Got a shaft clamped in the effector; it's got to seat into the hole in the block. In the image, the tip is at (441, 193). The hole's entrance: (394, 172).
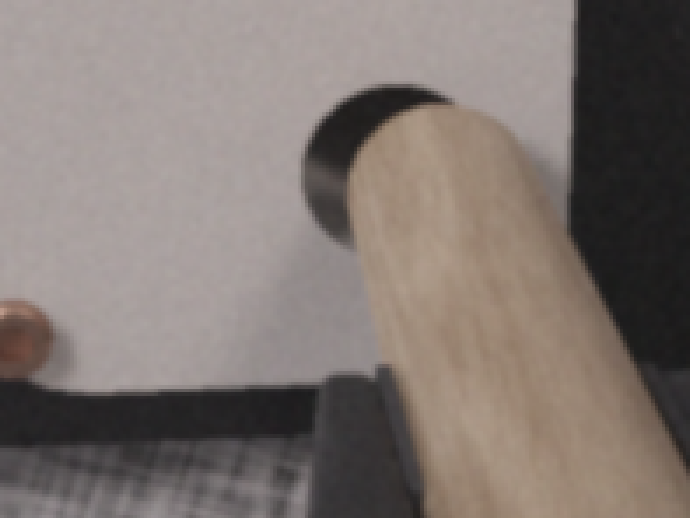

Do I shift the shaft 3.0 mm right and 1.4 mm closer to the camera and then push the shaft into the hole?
Not yet. That move goes the wrong way. Move the shaft 3.0 mm left and 1.4 mm closer to the camera. Then slide it straight in.
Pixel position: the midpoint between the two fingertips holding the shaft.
(510, 418)
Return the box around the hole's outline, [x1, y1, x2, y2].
[301, 83, 487, 258]
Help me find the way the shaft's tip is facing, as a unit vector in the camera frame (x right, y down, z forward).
[-0.02, -0.32, 0.95]
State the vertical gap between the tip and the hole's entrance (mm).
3.9 mm
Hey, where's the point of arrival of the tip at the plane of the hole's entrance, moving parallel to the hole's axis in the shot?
(435, 176)
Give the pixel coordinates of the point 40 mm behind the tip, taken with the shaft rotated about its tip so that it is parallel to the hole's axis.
(531, 439)
